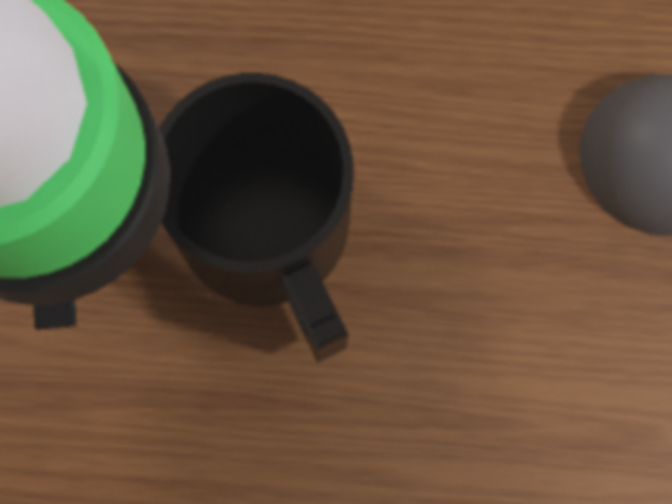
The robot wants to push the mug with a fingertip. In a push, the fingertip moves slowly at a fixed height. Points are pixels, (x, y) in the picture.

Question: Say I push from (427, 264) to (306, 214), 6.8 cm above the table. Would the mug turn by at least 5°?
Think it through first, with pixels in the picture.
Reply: In the picture, it goes mostly left.
The center of mass is at (265, 215). Projected to the push's height, it's at (260, 195).
The push's line passes through the center of mass.
Pushing left, through the center of mass, slides it with almost no turn.
Answer: No.
